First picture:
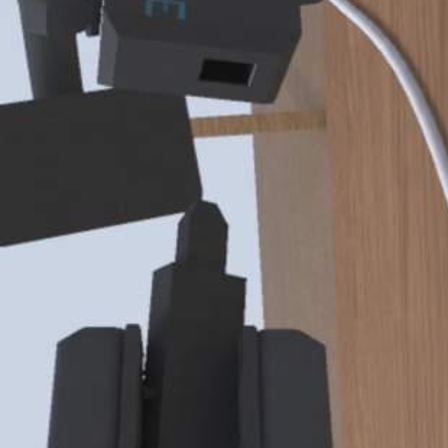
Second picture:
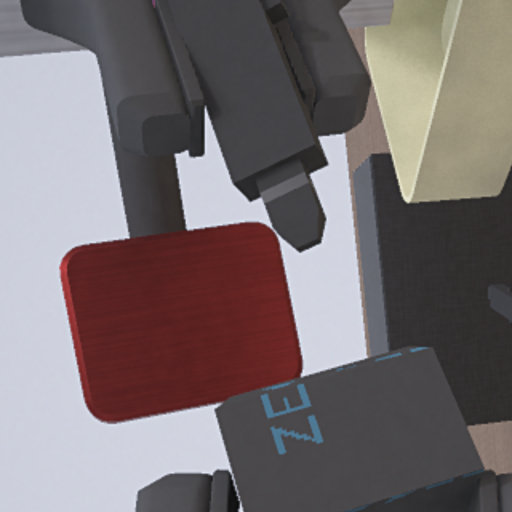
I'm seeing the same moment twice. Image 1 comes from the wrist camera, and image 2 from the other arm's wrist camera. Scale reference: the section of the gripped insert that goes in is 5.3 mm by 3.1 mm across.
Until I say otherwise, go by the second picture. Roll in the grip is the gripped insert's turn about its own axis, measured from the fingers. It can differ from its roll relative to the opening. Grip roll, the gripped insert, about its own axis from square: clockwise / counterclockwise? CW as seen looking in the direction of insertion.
clockwise

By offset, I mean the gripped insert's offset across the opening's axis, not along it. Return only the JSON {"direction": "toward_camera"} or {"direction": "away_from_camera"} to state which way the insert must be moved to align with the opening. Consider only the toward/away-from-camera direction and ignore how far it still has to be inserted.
{"direction": "away_from_camera"}

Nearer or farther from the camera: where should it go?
farther

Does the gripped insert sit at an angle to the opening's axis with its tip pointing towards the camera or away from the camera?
away

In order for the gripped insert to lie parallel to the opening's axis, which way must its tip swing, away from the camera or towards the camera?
towards

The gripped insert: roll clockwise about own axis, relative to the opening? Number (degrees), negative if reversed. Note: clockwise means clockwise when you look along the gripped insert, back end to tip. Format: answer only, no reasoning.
20

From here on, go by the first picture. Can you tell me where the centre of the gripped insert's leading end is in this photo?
[204, 202]

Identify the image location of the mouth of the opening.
[226, 72]

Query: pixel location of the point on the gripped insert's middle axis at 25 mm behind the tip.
[190, 409]

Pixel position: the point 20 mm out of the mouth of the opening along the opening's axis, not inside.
[228, 216]

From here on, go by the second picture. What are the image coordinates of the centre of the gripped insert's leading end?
[308, 245]

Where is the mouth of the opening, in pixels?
[355, 384]

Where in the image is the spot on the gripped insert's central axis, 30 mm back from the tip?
[225, 23]

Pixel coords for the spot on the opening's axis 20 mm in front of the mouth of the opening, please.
[302, 244]

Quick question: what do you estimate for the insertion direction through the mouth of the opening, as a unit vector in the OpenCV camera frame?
[0.31, 0.83, -0.46]

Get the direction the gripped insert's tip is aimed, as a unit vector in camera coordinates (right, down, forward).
[0.33, 0.90, -0.28]

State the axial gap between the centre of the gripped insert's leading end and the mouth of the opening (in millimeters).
12.8 mm

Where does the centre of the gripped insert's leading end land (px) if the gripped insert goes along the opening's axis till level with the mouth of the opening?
[345, 344]

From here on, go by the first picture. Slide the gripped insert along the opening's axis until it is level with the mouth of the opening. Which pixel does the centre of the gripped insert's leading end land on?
[204, 118]

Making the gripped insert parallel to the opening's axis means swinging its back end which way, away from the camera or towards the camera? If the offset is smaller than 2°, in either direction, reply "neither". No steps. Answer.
towards

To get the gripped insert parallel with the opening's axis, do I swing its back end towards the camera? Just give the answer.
yes
